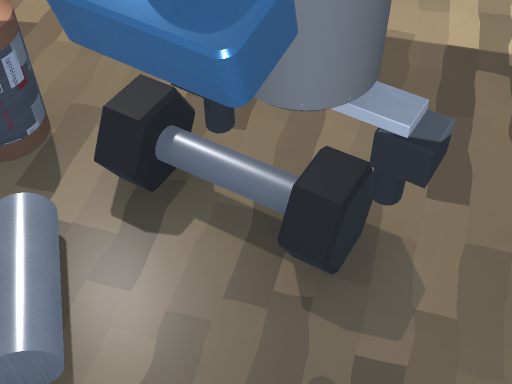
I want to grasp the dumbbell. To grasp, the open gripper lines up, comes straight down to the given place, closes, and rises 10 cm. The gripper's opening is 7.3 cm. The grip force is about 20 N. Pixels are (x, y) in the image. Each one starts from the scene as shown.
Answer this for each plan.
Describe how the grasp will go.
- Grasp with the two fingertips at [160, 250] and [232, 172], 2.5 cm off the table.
A finger hits the dumbbell on the way in.
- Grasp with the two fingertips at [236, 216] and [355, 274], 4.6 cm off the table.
The fingers miss it, and close on air.
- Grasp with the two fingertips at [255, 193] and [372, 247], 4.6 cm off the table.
It slips out of the fingers as they lift.
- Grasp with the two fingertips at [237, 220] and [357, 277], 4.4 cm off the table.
The fingers miss it, and close on air.
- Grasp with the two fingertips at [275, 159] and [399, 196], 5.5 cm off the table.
It slips out of the fingers as they lift.
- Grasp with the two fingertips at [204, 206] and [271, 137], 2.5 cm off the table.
It's held firmly, and lifts cleanly.
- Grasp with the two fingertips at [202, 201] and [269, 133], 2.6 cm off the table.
It's held firmly, and lifts cleanly.
